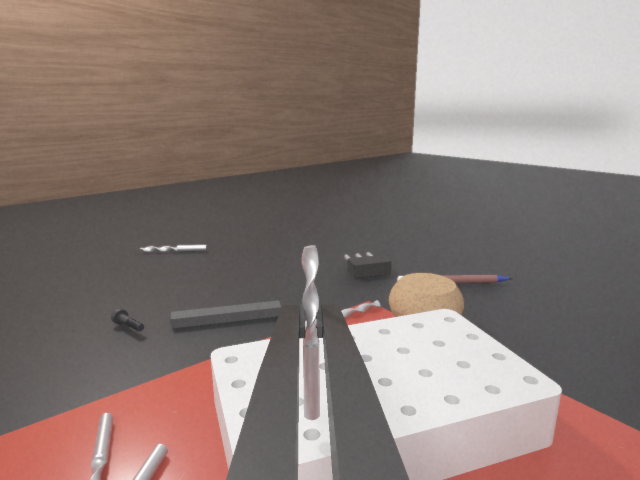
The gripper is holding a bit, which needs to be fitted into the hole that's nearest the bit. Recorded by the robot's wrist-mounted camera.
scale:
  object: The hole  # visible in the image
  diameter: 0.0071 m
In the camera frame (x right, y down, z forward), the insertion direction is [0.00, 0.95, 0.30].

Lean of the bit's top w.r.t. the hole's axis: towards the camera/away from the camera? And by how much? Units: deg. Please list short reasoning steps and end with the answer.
Leading end at (312, 416)
50 mm back along its center line: (310, 297)
If it were straight, that would be at (310, 303)
The difference has a component of 8.2 px away from the camera
At about 1.12 px/mm, that's 8.2 / 1.12 = 7.3 mm
Its top leans asin(7.3 / 50) = 8° that way, so its leading end points towards the camera
Final answer: 8 degrees away
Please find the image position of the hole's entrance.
(311, 434)
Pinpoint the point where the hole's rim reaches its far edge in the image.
(311, 428)
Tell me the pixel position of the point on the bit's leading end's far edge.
(311, 413)
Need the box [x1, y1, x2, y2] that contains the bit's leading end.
[305, 413, 318, 420]
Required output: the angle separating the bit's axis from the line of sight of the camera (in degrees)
60
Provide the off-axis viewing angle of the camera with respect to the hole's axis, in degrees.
50
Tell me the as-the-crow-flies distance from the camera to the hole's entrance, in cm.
20.4 cm
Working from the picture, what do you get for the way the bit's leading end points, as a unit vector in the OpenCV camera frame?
[0.01, 0.99, 0.16]
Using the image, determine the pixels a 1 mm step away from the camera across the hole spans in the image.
1.7
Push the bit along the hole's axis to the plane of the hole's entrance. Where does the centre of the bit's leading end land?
(312, 434)
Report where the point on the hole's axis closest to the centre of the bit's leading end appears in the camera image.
(311, 416)
